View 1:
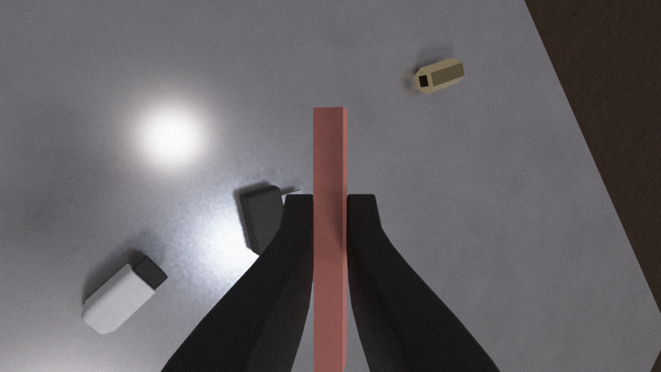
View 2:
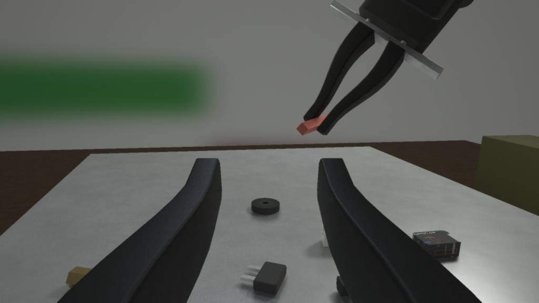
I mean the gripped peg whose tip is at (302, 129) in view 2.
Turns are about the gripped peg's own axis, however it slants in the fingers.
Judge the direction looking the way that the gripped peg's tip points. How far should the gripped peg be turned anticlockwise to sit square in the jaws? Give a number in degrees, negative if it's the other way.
-9.9
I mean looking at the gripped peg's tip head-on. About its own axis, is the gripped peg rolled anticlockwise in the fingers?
no
